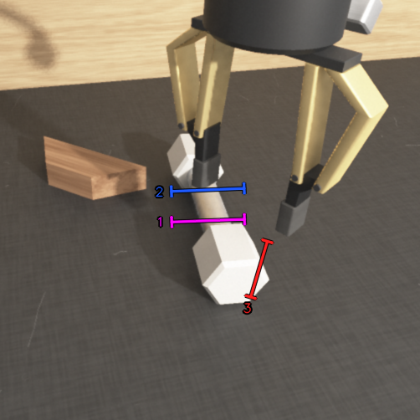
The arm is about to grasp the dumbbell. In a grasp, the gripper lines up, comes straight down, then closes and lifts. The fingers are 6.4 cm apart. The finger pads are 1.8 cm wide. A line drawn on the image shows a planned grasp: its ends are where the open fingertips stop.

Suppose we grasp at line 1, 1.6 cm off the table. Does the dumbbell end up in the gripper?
Yes
